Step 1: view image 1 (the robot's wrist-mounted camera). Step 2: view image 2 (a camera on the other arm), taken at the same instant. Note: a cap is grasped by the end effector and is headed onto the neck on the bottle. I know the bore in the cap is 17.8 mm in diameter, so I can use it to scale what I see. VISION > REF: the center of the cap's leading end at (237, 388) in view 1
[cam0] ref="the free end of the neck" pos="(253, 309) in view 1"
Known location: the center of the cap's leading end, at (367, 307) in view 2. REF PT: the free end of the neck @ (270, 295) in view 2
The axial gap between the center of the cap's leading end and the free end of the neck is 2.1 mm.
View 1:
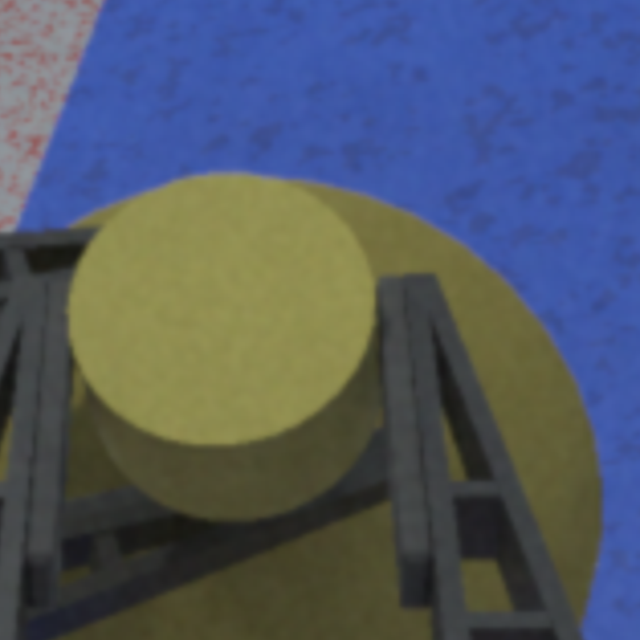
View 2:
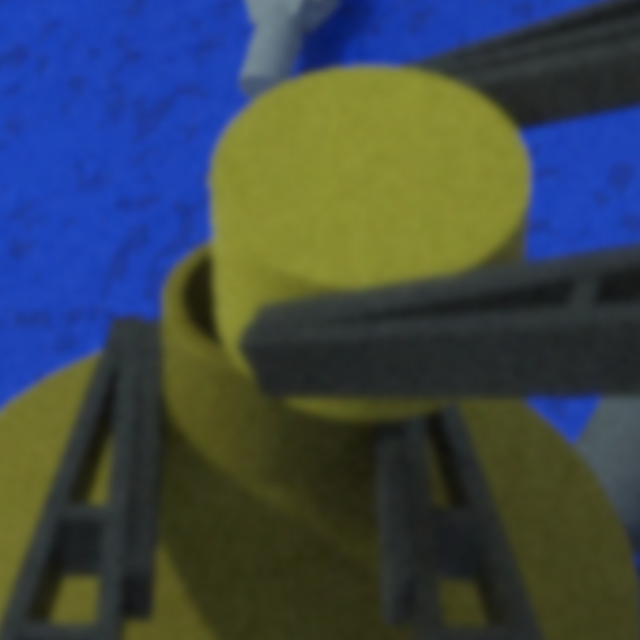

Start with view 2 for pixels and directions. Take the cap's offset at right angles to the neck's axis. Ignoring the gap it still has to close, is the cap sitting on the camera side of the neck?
Yes

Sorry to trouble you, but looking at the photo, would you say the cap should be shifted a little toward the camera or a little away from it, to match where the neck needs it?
away

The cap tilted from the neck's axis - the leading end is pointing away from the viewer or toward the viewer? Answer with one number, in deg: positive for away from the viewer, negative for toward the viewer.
5

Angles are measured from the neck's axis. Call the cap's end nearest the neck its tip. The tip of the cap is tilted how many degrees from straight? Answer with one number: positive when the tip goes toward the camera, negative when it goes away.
-5°
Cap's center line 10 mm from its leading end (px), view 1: (224, 328)
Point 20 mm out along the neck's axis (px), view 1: (254, 181)
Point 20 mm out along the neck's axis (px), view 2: (271, 83)
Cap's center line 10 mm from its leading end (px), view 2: (369, 211)
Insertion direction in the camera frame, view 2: [0.03, 0.73, 0.68]
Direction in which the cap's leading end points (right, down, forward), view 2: [0.06, 0.67, 0.74]
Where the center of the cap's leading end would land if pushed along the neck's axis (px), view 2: (366, 328)
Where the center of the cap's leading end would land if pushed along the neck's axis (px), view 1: (237, 400)

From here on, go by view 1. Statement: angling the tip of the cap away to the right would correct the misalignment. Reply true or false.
false

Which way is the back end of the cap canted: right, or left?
It's canted left.
